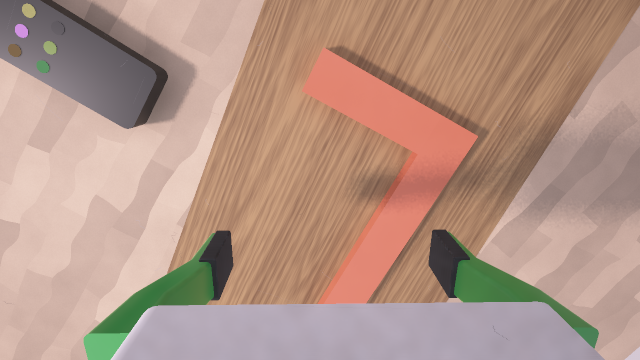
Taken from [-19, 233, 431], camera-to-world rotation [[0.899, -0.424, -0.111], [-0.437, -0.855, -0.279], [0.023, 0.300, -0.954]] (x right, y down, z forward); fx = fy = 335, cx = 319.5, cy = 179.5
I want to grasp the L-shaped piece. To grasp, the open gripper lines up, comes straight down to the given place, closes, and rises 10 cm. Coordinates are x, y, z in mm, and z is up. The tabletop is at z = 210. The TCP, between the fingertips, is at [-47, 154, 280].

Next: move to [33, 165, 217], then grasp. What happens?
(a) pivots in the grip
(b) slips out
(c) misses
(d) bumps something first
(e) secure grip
e

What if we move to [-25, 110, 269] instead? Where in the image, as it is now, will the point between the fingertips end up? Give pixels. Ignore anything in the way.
[399, 283]

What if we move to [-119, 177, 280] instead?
[186, 268]

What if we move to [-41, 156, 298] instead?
[344, 257]

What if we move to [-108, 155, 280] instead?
[226, 292]
